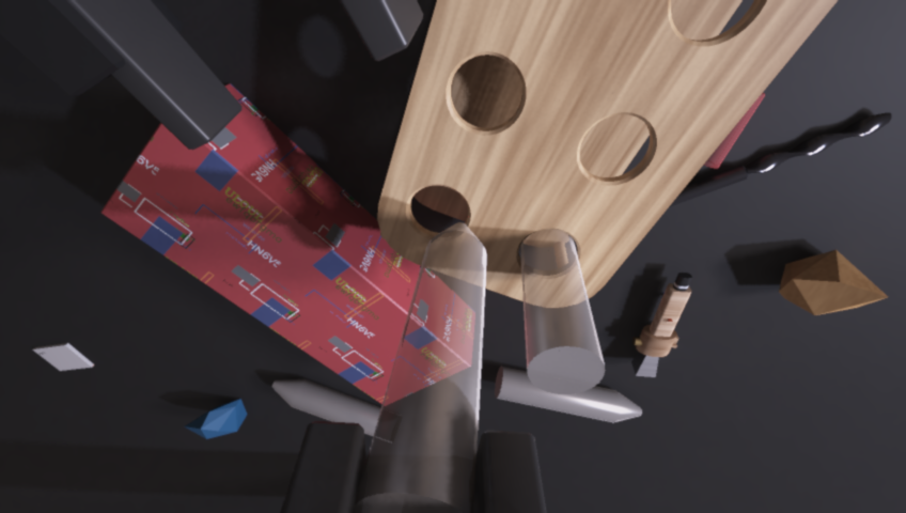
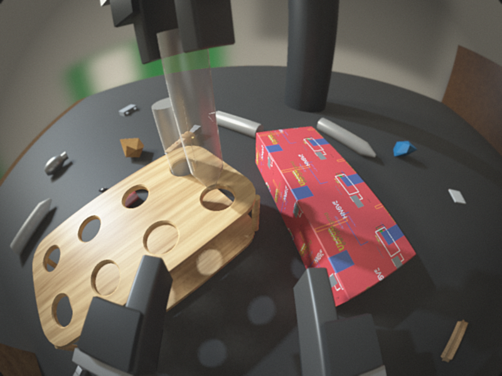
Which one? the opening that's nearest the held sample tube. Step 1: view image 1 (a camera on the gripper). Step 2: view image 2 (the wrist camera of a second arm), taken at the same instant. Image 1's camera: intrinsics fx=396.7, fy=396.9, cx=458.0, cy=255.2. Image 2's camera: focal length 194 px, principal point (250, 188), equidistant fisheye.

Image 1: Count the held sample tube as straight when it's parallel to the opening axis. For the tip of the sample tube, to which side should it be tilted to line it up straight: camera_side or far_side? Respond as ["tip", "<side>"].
["tip", "camera_side"]

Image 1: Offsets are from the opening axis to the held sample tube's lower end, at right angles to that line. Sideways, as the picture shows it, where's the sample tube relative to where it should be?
Too far right

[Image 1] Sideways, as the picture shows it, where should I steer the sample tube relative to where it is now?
Further left

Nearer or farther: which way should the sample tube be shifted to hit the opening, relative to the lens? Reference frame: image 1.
Nearer
